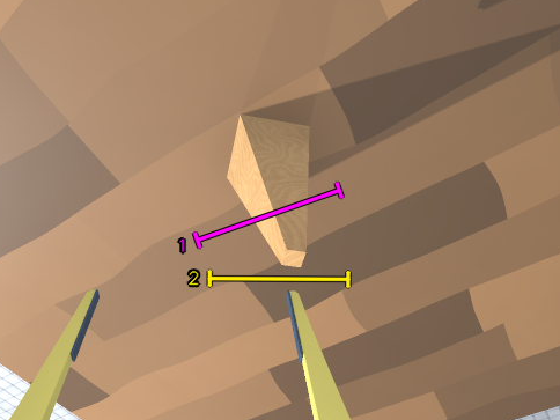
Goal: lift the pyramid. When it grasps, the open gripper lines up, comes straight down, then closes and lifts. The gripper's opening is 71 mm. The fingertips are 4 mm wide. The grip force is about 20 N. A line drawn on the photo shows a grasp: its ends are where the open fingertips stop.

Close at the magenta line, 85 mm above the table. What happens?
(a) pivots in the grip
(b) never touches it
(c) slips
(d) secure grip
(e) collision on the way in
c
